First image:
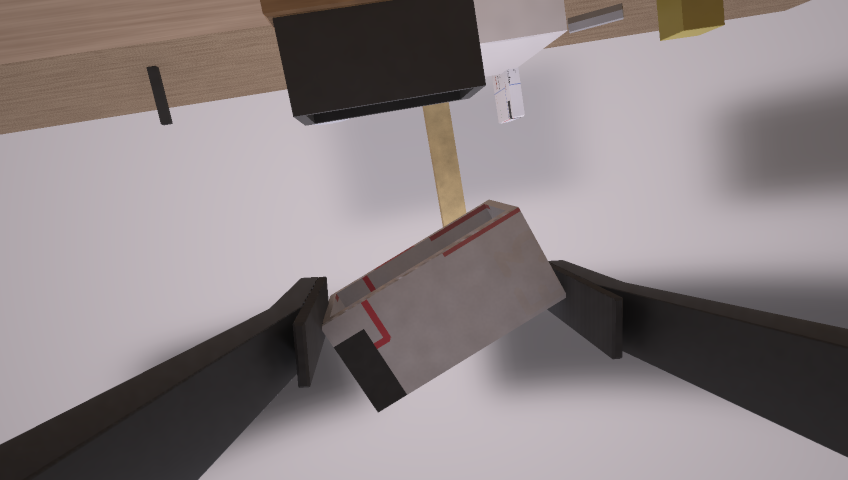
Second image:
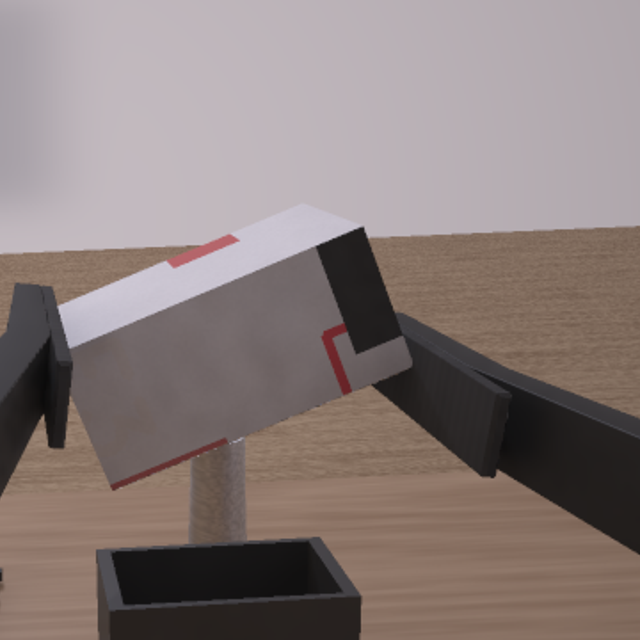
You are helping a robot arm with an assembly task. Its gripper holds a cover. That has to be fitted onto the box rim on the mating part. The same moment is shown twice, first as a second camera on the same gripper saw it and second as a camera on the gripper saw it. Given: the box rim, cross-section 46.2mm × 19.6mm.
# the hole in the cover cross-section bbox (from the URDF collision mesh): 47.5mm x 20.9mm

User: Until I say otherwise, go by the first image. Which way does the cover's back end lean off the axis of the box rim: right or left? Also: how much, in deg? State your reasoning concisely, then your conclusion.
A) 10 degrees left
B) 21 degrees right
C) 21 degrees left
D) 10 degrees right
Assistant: Leading end at (413, 255)
20 mm back along its center line: (453, 319)
If it were straight, that would be at (427, 330)
The difference has a component of 27.1 px right
At about 3.84 px/mm, that's 27.1 / 3.84 = 7.1 mm
Its back end leans asin(7.1 / 20) = 21° that way, so its leading end points left
Answer: B
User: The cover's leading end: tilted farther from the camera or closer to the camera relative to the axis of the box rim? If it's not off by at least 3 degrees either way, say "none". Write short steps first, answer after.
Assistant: If it were straight, the cover would be seen about 100° from end-on
It's seen about 102° from end-on
Its back end leans 102 - 100 = 2° farther from the camera, so its leading end points closer to the camera
Answer: none
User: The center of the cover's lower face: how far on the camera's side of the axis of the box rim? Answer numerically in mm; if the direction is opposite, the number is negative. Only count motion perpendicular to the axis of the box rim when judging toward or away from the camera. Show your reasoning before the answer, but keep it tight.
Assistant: The first image: leading end at (413, 255), box rim at (389, 106)
The second image: leading end at (239, 400), box rim at (221, 571)
Let g be the gap along the axis, d the offset away from the first image's camera, and s the offset to the right in the first image
s ≈ -0.7 mm
In the first image it looks 36.5 mm out along the axis: 0.99 g + 0.13 d = 36.5
In the second image it looks 28.1 mm out along the axis: 0.84 g + 0.51 d - 0.17 s = 28.1
Solving: g = 37.9 mm, d = -7.5 mm
Answer: 7.5
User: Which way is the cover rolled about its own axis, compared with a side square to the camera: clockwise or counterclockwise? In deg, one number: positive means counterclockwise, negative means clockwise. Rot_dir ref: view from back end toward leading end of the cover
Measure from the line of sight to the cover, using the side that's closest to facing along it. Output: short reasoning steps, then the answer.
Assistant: Across its leading end, its midline runs from (325, 309) to (502, 201)
Square to the camera, that would run from (324, 310) to (501, 201)
So it's rolled about 1° counterclockwise
Answer: 1
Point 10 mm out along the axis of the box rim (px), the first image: (396, 145)
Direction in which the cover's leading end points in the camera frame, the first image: [-0.51, -0.84, -0.19]
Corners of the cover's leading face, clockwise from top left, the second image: (94, 427), (347, 322), (414, 367), (112, 492)
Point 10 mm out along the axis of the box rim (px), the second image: (221, 523)
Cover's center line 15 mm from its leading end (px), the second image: (209, 325)
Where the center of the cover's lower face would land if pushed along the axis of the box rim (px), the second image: (238, 595)
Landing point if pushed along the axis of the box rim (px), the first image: (386, 102)
